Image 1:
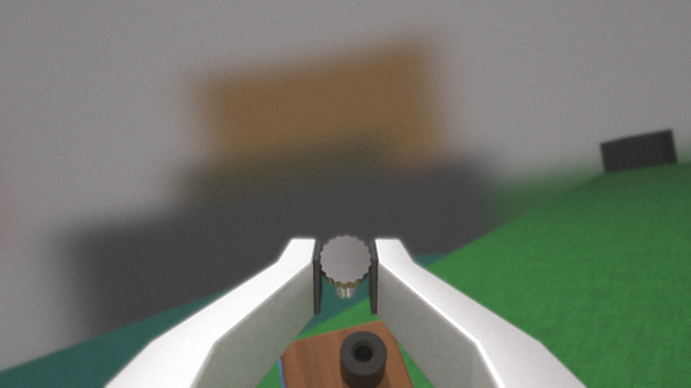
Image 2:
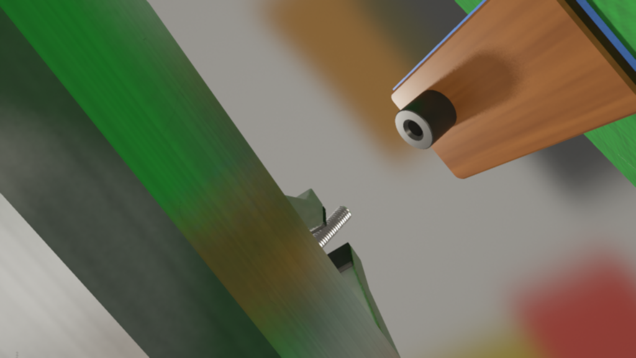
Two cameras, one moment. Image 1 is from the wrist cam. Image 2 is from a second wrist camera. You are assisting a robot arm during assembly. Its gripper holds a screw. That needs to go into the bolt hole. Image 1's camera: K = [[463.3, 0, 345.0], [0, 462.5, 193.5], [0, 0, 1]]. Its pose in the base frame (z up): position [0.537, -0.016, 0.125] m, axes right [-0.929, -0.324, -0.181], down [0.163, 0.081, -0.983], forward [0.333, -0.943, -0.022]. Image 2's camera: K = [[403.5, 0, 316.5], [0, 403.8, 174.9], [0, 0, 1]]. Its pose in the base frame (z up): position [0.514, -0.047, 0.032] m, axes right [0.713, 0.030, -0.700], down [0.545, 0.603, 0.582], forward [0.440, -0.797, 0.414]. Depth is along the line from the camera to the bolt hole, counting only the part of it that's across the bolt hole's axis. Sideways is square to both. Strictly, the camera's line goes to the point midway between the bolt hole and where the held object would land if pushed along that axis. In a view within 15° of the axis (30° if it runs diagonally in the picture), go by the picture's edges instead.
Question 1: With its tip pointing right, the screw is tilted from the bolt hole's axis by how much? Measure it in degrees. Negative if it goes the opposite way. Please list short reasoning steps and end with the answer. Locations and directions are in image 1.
Tip at [345, 289]
20 mm back along its center line: [345, 264]
If it were straight, that would be at [345, 252]
The difference has a component of 0.5 px right
At about 3.5 px/mm, that's 0.5 / 3.5 = 0.1 mm
Its back end leans asin(0.1 / 20) = 0° that way
Answer: 0
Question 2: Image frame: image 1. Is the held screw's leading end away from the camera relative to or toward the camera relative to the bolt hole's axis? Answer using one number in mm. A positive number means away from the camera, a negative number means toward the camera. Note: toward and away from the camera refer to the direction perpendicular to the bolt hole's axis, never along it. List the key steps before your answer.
Image 1: tip at [345, 289], bolt hole at [363, 352]
Image 2: tip at [345, 211], bolt hole at [413, 130]
Let g be the gap along the axis, d the offset away from image 1's camera, and s the offset to the right in image 1
s ≈ -7.1 mm
In image 1 it looks 18.4 mm out along the axis: 0.42 g + 0.91 d + 0.04 s = 18.4
In image 2 it looks 36.1 mm out along the axis: 0.81 g + 0.54 d - 0.21 s = 36.1
Solving: g = 41.9 mm, d = 1.2 mm
Answer: +1.2
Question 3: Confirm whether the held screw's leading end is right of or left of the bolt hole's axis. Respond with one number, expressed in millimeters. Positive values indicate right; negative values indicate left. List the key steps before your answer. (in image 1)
Tip at [345, 289], bolt hole at [363, 352]
Gap along the axis ≈ 41.9 mm
Pushed straight in, it lands at [345, 348]
Its miss has a component of 18.5 px left
Scale that way ≈ 2.6 px/mm
Offset = 18.5 / 2.6 = 7.1 mm
Answer: -7.1
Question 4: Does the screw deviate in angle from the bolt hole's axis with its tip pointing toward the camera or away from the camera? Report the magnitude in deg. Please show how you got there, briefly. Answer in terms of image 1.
If it were straight, the screw would be seen about 32° from end-on
It's seen about 20° from end-on
Its back end leans 32 - 20 = 12° toward the camera, so its tip points away from the camera
Answer: away, 12°
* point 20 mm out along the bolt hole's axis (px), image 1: [365, 326]
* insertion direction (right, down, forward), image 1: [0.00, 0.69, 0.72]
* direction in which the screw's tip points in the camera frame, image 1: [0.00, 0.53, 0.85]
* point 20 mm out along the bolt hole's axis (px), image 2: [378, 160]
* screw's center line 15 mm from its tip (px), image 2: [319, 239]
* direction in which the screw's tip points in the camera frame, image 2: [0.62, -0.57, 0.54]
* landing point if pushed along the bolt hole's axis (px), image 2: [419, 145]
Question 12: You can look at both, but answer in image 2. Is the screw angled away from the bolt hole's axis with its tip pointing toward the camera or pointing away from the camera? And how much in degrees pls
away, 11°
